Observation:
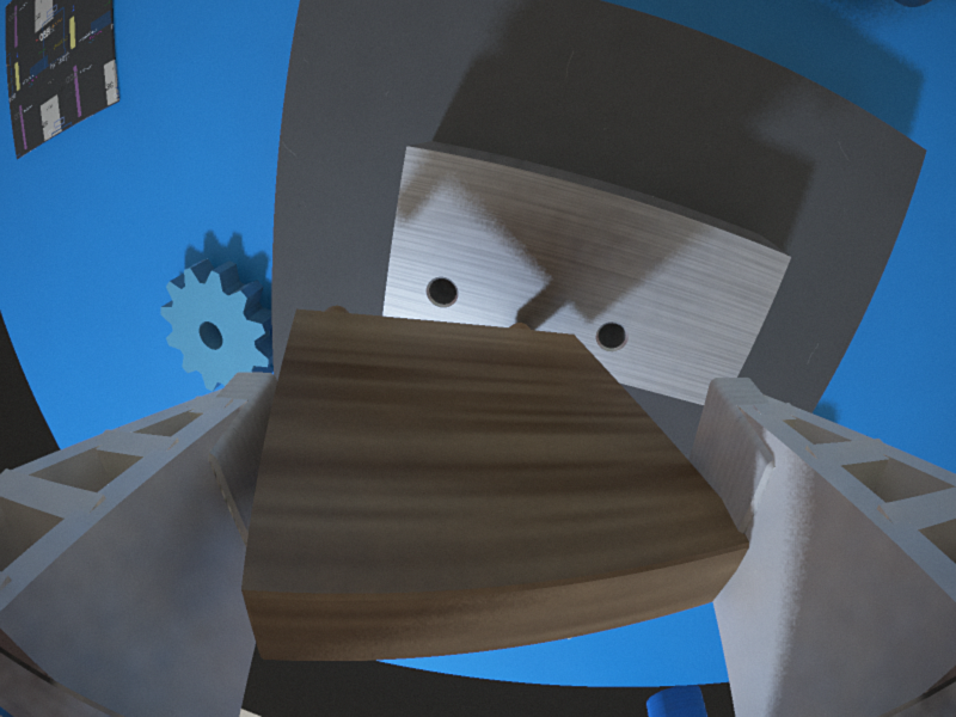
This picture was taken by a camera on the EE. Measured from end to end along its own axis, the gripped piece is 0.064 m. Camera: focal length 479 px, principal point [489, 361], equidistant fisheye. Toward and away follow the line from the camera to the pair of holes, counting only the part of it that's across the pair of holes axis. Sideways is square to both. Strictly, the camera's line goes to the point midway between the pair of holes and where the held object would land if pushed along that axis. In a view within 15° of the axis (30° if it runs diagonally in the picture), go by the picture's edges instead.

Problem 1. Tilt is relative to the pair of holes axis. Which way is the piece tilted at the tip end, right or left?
Left

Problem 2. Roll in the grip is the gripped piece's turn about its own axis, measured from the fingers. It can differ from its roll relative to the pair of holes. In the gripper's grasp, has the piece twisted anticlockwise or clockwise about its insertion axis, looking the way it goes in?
Clockwise
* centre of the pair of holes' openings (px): [527, 314]
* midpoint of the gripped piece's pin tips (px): [430, 325]
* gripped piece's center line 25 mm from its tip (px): [454, 392]
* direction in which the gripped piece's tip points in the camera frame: [-0.26, -0.47, 0.84]
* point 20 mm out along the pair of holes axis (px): [518, 360]
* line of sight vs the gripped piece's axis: 26°
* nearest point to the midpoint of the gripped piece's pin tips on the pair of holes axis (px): [524, 332]
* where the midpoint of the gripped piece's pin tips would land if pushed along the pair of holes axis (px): [440, 308]
